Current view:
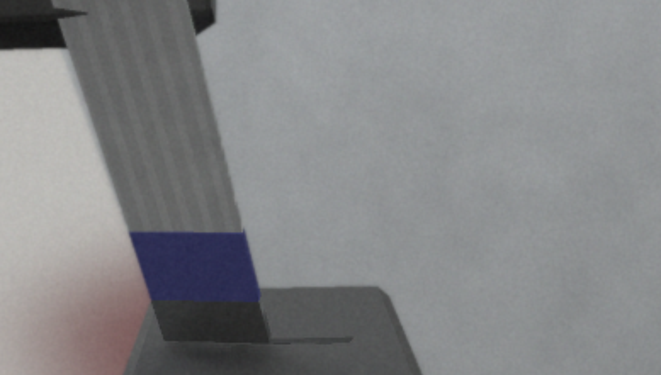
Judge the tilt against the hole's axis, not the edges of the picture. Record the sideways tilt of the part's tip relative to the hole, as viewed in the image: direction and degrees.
Right, 9°

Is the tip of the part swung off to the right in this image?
Yes.

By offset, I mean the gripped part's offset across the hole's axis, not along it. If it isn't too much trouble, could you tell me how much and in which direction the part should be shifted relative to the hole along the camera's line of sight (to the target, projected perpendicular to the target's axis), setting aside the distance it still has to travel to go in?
1 mm away from the camera

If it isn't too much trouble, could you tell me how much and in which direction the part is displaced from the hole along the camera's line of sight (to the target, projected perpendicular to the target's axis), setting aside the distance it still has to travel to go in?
1 mm toward the camera

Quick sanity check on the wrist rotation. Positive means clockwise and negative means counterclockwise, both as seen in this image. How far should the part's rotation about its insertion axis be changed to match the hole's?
-14°

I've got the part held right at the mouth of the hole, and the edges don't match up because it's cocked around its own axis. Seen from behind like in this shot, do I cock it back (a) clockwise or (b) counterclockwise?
b

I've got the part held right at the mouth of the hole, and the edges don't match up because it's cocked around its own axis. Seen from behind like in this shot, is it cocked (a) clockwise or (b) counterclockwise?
a

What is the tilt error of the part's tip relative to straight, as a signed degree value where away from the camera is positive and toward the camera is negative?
+35°

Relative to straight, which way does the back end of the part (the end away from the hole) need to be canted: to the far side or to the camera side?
Far side

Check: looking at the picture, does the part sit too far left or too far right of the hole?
Too far left

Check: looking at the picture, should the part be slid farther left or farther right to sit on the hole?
Farther right
